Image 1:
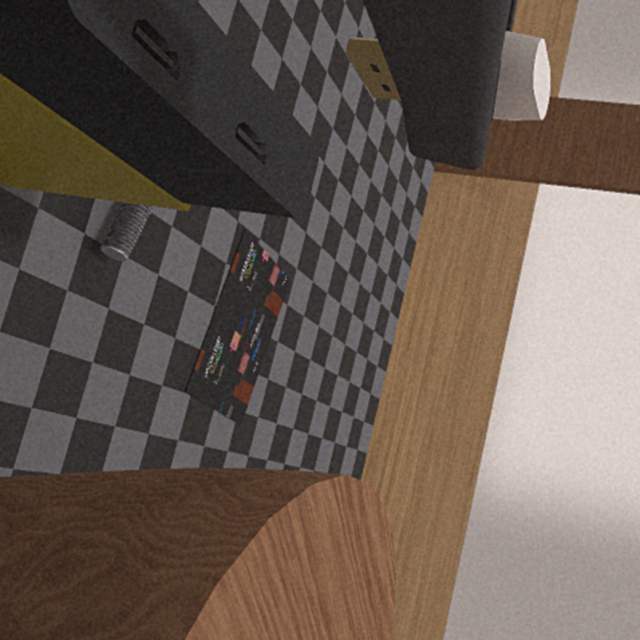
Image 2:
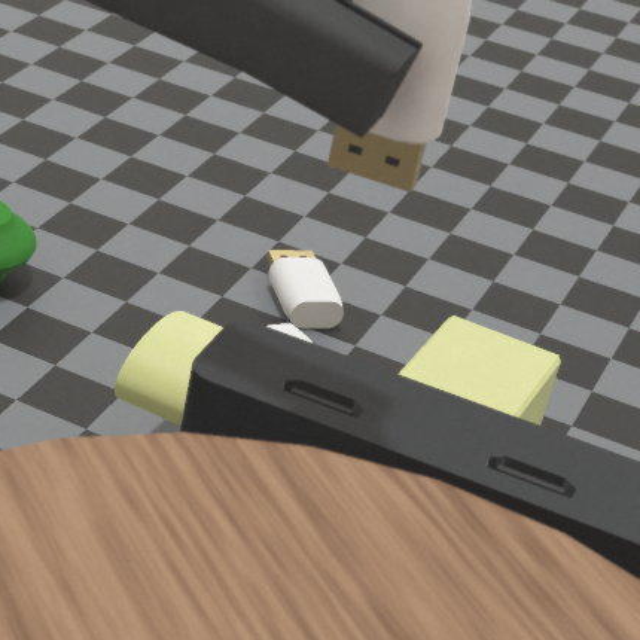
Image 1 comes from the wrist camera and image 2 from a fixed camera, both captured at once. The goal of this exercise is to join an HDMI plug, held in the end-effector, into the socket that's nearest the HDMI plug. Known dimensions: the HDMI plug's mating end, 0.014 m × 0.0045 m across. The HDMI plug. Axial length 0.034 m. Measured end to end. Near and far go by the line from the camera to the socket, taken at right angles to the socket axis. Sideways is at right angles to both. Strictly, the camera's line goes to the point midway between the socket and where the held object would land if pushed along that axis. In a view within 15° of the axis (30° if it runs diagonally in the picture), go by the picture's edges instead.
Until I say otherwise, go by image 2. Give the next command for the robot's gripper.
It's lined up and straight, so push it straight in.
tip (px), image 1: (361, 65)
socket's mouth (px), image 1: (158, 47)
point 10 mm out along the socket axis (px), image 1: (203, 51)
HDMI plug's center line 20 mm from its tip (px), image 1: (465, 74)
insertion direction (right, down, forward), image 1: [-0.96, -0.17, 0.21]
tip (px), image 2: (373, 174)
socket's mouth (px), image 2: (322, 396)
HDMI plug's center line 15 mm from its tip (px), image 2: (392, 88)
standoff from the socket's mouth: 43 mm
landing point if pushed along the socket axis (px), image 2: (321, 396)
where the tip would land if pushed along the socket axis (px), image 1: (158, 47)
